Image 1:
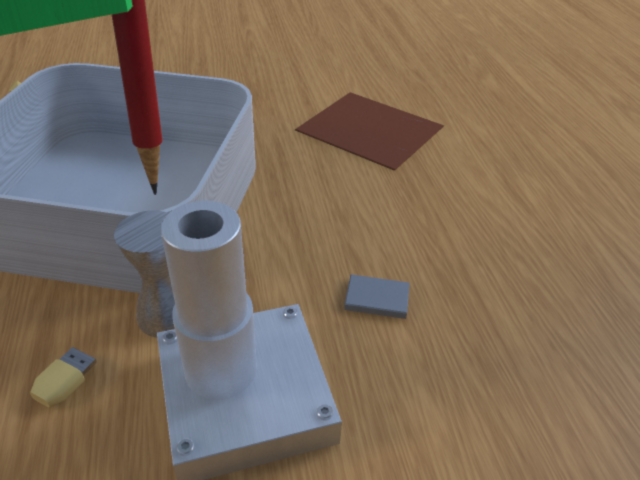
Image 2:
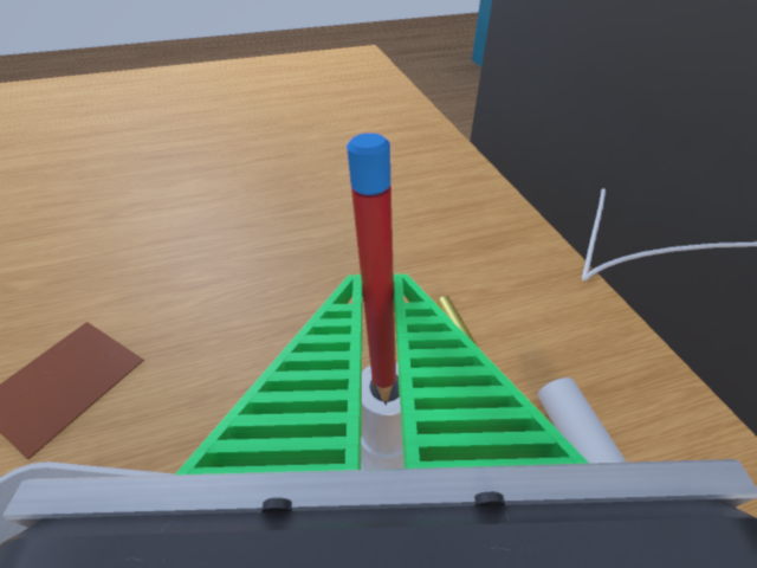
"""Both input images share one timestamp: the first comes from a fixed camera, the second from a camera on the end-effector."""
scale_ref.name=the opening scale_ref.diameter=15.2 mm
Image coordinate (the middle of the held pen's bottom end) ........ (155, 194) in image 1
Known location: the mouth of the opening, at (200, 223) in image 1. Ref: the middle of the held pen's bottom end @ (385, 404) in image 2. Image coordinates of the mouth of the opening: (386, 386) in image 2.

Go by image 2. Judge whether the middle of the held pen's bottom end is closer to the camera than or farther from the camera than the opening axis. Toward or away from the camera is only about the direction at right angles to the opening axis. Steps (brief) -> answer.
Image 2: lower end at (385, 404), opening at (386, 386)
Image 1: lower end at (155, 194), opening at (200, 223)
Let g be the gap along the axis, d the offset away from image 2's camera, and s the offset to the right in image 2
s ≈ -0.3 mm
In image 2 it looks -6.9 mm out along the axis: 0.49 g + 0.87 d = -6.9
In image 1 it looks 11.6 mm out along the axis: 0.78 g - 0.21 d - 0.6 s = 11.6
Solving: g = 10.9 mm, d = -14.0 mm
Answer: Closer
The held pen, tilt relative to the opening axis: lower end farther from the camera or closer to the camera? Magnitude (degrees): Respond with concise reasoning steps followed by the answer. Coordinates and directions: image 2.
Lower end at (385, 404)
50 mm back along its center line: (380, 323)
If it were straight, that would be at (385, 327)
The difference has a component of 4.1 px farther from the camera
At about 2.61 px/mm, that's 4.1 / 2.61 = 1.6 mm
Its top leans asin(1.6 / 50) = 2° that way, so its lower end points closer to the camera
Answer: Closer, 2°
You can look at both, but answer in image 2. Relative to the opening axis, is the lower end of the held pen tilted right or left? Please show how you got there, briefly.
Lower end at (385, 404)
50 mm back along its center line: (380, 323)
If it were straight, that would be at (385, 327)
The difference has a component of 5.0 px left
At about 3.27 px/mm, that's 5.0 / 3.27 = 1.5 mm
Its top leans asin(1.5 / 50) = 2° that way, so its lower end points right
Answer: Right
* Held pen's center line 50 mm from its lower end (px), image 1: (133, 44)
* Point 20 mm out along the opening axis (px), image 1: (193, 175)
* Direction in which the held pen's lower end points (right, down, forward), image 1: [-0.06, 0.76, 0.64]
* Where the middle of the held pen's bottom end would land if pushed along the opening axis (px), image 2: (385, 416)
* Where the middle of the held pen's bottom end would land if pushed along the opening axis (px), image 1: (160, 220)
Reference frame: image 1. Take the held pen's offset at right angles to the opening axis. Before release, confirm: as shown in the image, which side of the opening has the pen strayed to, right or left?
Left
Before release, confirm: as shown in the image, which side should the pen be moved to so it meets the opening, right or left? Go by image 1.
Right
